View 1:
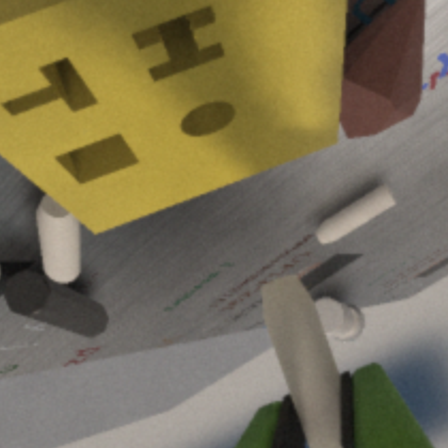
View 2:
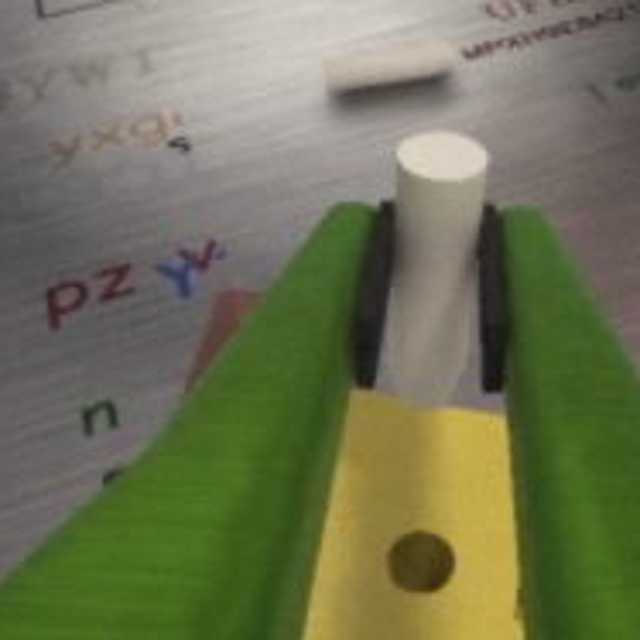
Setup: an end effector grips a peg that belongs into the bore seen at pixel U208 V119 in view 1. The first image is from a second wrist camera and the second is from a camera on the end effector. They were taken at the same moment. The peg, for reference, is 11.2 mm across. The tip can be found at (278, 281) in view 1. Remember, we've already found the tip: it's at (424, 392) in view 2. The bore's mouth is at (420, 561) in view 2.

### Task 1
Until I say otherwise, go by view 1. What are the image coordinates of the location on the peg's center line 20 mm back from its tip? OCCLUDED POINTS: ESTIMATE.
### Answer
(310, 371)

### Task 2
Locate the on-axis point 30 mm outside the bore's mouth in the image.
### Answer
(262, 261)

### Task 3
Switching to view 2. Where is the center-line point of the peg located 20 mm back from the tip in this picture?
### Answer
(432, 289)

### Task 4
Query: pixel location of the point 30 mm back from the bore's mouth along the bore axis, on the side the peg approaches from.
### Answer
(421, 453)

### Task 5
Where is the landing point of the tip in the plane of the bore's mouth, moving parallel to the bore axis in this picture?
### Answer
(423, 513)

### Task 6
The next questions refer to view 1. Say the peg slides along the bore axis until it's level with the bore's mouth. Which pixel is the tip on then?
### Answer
(223, 137)

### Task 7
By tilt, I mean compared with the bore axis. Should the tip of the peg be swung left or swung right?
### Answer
It should be swung left.

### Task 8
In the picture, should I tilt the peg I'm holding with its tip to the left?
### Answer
Yes

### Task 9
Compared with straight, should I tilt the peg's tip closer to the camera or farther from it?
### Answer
Farther from the camera.

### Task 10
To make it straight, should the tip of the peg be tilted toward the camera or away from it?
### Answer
The tip should be tilted 6° away from the camera.

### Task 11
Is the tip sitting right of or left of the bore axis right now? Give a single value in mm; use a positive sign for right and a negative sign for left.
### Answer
1.5

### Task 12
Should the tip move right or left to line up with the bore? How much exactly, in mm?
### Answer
1.5 mm left

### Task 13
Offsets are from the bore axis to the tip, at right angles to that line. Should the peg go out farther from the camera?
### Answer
No

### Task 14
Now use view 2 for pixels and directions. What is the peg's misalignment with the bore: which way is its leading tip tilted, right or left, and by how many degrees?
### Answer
Left, 3 degrees
